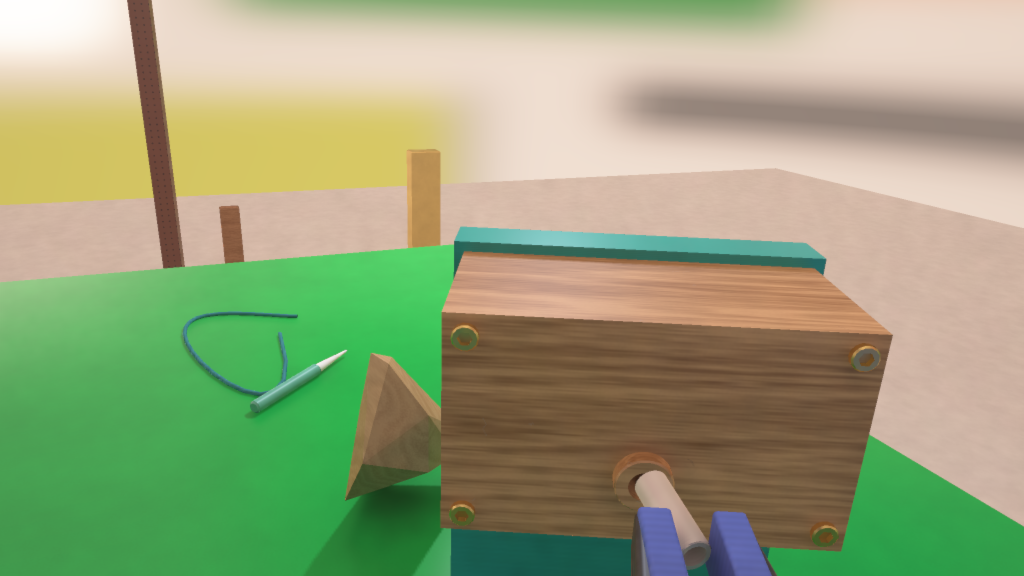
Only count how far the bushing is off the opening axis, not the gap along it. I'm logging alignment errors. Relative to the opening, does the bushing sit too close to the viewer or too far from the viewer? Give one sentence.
It sits too close to the viewer.

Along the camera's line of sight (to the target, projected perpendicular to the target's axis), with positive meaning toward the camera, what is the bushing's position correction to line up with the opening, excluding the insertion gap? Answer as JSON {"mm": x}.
{"mm": -14}

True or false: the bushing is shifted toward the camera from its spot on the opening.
True

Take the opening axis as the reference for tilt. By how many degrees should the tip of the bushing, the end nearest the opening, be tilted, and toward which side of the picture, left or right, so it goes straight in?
14° to the right

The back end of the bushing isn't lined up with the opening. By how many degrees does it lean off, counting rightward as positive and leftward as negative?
+14°

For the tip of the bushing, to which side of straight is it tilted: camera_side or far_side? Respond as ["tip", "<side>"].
["tip", "camera_side"]
